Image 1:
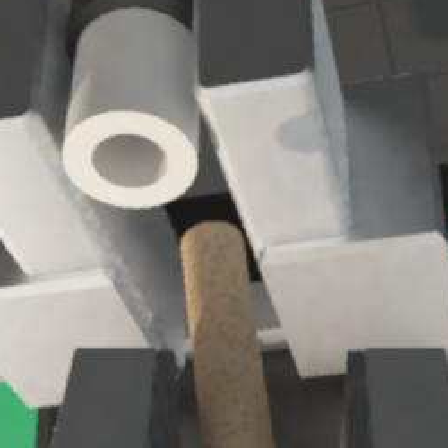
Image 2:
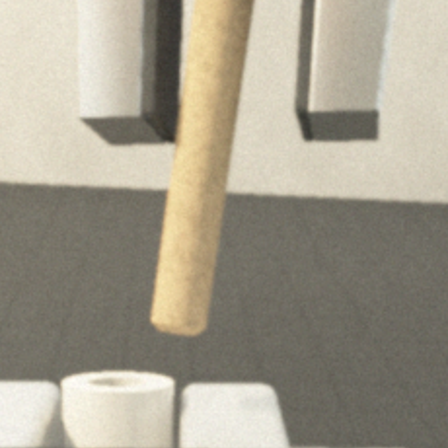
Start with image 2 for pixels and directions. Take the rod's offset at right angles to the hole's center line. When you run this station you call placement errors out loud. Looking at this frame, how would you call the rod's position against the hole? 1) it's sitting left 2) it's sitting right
2
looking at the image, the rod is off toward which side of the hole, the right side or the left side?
the right side
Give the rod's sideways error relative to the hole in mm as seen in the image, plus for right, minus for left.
+7.4 mm
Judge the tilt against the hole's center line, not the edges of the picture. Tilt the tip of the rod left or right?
Right
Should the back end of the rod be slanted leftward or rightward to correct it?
It should be slanted leftward.
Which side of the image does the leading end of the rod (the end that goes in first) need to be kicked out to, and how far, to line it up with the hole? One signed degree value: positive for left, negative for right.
-8°
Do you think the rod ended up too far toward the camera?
Yes
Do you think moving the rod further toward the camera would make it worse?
Yes
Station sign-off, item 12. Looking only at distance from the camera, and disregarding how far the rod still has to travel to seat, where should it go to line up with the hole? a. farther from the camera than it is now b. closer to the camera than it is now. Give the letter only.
a
